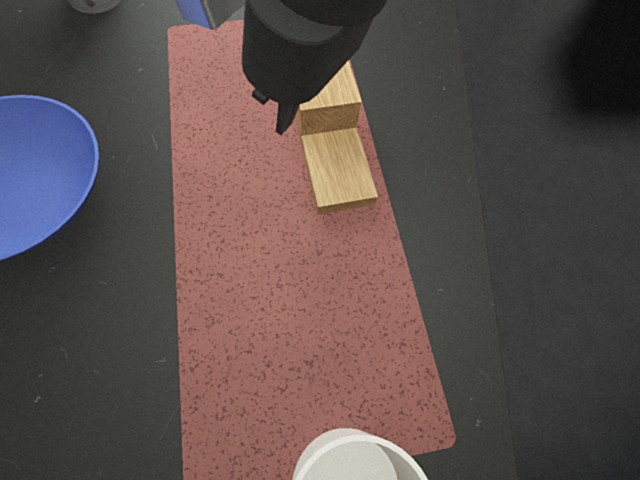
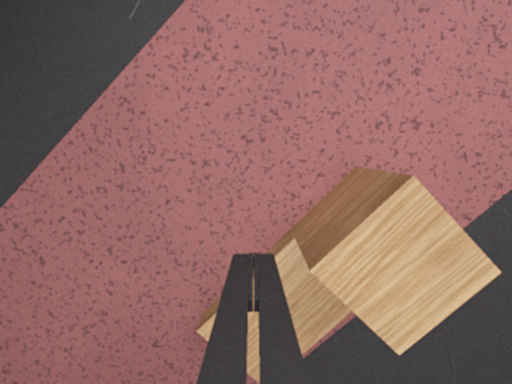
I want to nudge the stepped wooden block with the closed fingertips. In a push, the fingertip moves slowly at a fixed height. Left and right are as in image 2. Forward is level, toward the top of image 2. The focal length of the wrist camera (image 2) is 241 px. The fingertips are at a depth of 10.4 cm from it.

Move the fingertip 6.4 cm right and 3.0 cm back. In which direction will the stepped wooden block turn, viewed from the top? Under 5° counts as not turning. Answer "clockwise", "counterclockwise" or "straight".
straight

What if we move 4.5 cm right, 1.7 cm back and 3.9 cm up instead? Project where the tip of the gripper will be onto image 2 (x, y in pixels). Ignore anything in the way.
(409, 371)

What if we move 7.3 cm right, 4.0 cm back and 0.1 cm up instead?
(413, 341)

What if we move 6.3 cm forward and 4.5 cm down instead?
(253, 119)
